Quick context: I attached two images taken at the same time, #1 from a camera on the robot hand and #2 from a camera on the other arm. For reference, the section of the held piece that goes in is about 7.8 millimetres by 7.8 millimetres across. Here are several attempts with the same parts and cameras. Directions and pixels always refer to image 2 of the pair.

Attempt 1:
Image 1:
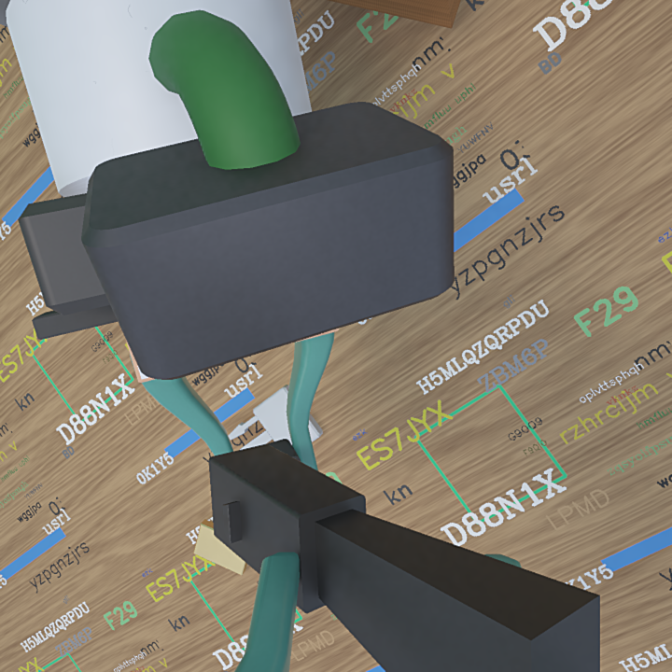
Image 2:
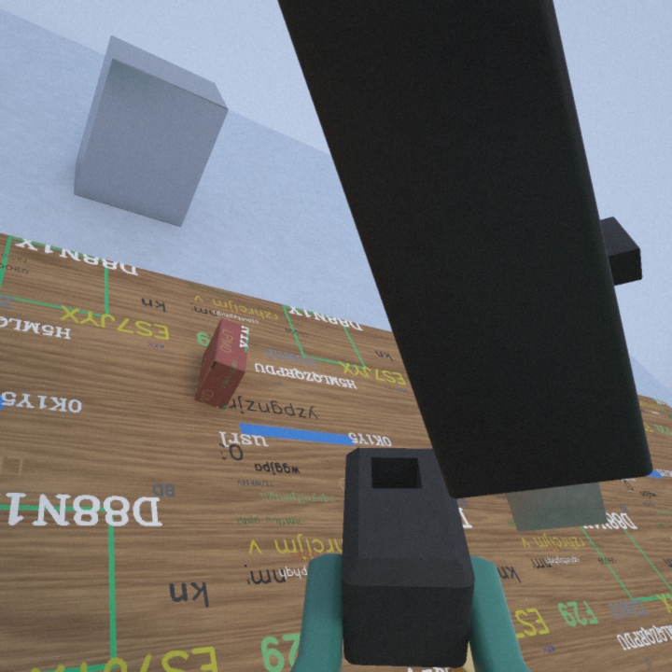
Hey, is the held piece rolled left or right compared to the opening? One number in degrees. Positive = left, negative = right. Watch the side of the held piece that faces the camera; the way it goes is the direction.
10.9
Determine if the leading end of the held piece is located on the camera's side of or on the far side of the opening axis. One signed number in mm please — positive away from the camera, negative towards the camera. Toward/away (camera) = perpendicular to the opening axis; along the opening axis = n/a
-28
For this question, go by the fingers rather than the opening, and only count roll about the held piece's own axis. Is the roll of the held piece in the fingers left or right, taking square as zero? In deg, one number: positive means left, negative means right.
-2.7
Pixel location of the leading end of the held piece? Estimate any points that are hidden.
[556, 498]
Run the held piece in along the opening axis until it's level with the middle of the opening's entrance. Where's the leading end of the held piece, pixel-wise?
[530, 649]
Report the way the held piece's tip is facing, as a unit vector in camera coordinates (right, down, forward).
[0.36, 0.86, 0.36]

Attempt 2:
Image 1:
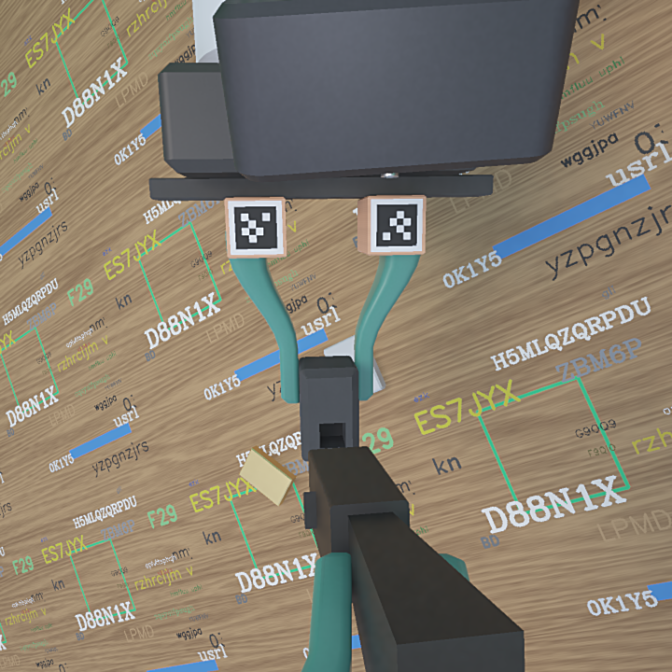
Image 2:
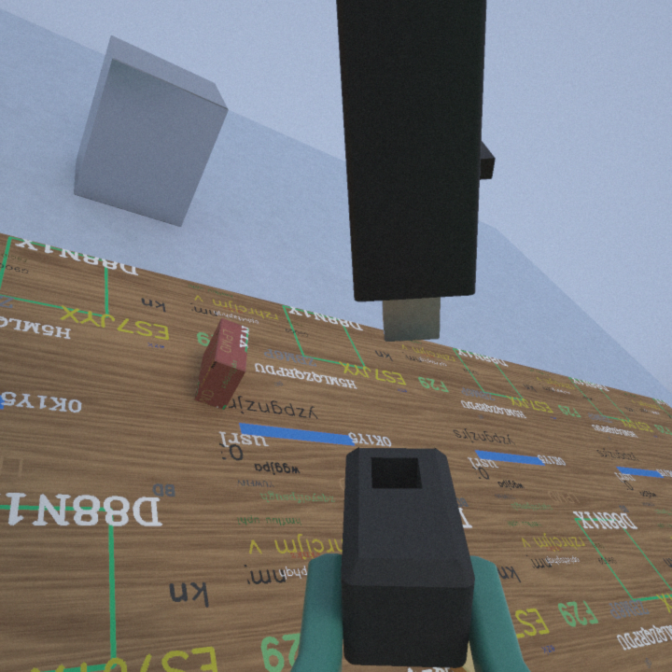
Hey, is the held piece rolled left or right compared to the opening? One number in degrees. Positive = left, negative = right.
0.0
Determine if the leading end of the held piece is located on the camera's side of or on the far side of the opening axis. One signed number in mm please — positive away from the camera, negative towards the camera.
0
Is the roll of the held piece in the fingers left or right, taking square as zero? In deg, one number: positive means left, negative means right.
-1.4
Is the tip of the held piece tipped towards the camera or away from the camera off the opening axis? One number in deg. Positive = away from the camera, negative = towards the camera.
9.4
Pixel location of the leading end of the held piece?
[409, 326]
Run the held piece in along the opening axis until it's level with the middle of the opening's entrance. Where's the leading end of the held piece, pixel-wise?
[405, 471]
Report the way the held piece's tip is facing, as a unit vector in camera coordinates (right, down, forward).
[0.09, 0.83, 0.54]

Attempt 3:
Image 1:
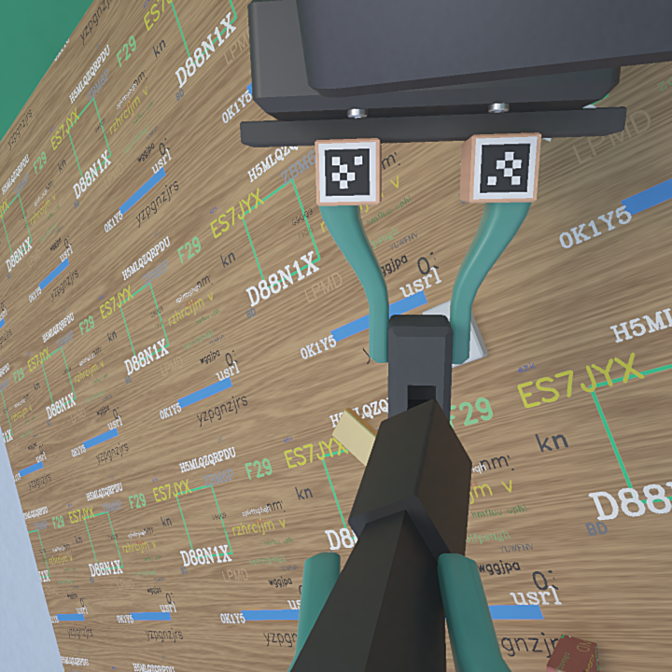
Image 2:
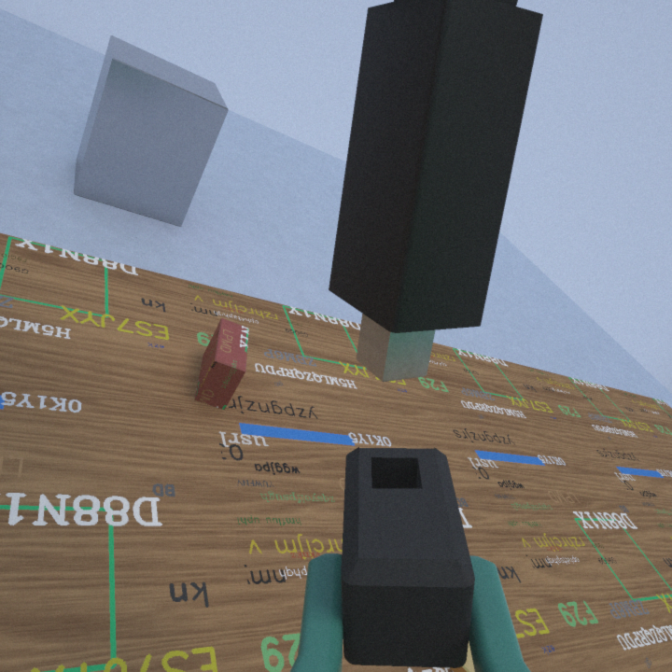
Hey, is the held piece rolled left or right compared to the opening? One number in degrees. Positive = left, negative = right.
-29.6
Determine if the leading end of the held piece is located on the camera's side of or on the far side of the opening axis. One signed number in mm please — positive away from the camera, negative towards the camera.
-1
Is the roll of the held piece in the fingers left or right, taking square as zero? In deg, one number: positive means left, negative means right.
-30.2
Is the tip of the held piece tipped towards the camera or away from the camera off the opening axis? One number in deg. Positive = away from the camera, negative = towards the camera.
-3.8
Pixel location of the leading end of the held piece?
[390, 368]
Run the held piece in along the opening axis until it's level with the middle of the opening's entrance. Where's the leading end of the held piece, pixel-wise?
[388, 475]
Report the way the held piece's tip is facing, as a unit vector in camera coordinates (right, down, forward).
[-0.11, 0.93, 0.36]

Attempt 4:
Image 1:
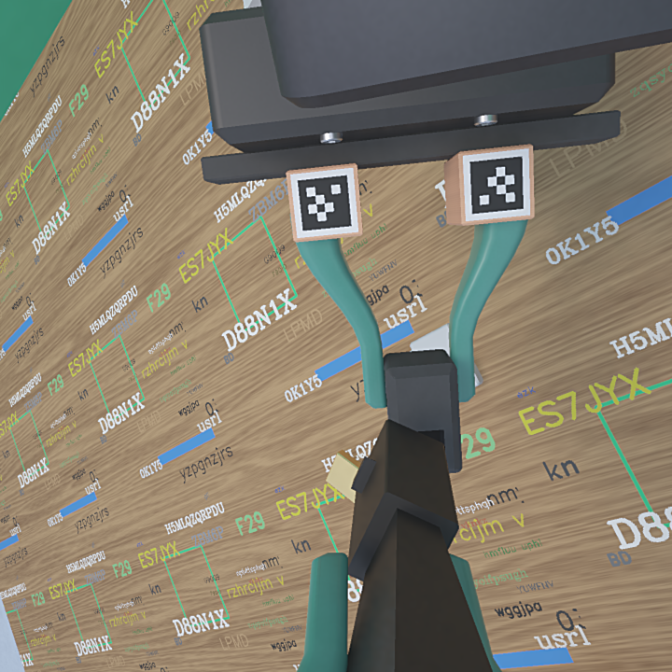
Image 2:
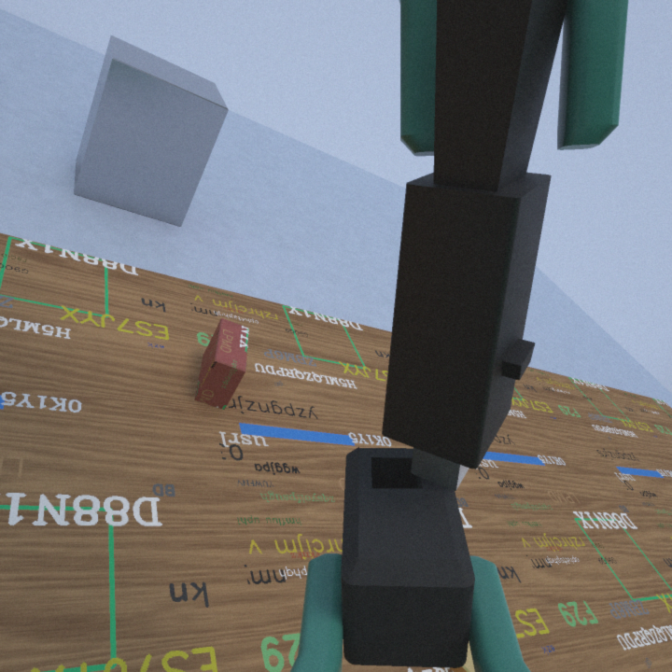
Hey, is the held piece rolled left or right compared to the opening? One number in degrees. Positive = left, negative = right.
28.6
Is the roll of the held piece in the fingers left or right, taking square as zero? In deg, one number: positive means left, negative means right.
24.0
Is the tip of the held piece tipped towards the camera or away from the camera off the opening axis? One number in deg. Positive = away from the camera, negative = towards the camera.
2.2
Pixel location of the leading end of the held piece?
[441, 469]
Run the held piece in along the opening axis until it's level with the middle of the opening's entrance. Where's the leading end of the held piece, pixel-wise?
[441, 471]
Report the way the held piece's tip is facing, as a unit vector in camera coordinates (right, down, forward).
[-0.01, 0.89, 0.45]

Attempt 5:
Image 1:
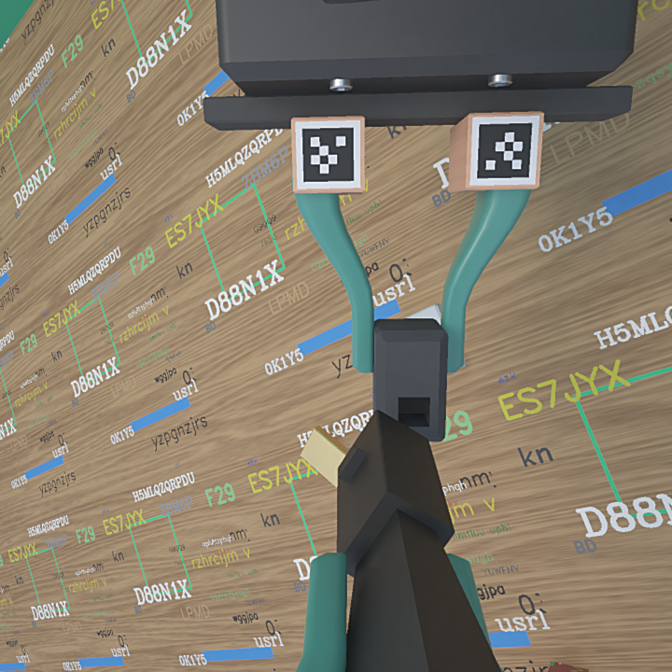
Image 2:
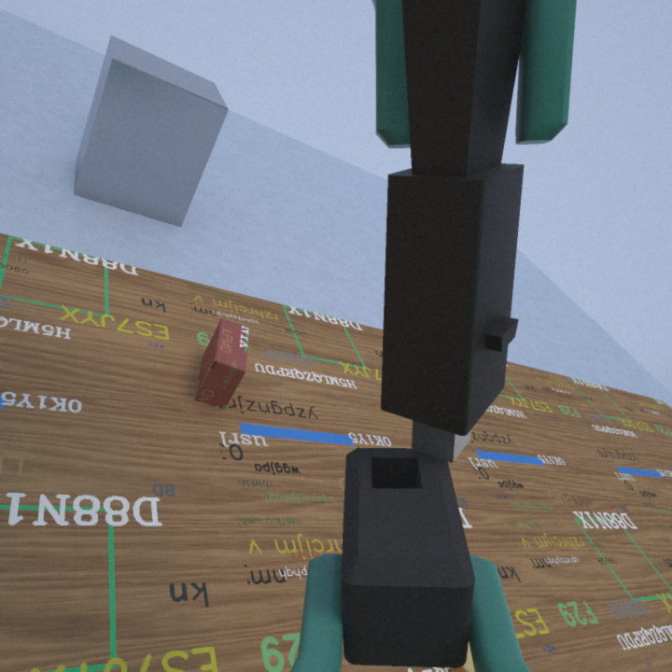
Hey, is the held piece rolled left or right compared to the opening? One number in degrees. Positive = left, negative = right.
31.9
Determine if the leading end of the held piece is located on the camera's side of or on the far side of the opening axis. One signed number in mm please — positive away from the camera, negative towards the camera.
8
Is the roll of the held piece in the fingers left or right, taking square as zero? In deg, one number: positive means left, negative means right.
31.9
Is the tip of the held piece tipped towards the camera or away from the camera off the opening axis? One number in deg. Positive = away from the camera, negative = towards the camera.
0.0
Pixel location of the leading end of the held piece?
[441, 445]
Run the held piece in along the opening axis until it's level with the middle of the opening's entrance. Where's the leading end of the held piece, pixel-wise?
[441, 447]
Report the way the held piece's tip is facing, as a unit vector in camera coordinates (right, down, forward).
[0.03, 0.91, 0.41]
